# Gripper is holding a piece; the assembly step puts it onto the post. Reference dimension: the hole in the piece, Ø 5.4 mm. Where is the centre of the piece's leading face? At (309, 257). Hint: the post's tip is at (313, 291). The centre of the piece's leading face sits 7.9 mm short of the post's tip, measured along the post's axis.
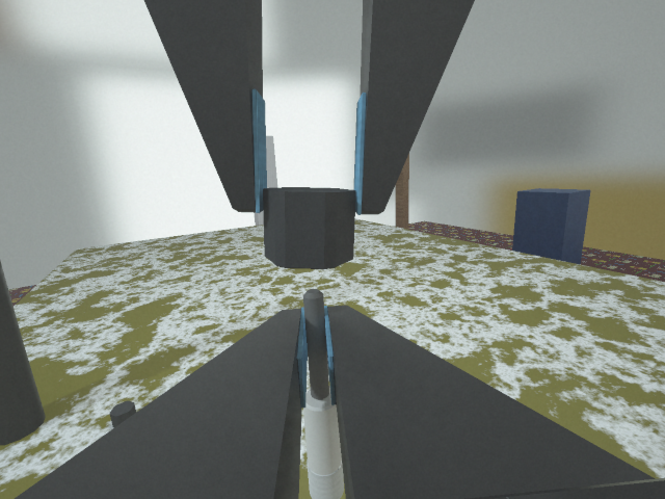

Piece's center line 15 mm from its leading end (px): (309, 198)
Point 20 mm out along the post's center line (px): (307, 211)
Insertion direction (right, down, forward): [0.05, 0.97, 0.22]
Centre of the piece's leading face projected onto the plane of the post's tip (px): (311, 286)
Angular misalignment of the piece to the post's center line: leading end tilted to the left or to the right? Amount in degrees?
Left, 4°
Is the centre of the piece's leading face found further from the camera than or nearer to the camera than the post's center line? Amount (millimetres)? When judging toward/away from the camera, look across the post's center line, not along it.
Further, 4 mm
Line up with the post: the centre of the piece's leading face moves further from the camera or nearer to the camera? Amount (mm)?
Nearer, 4 mm
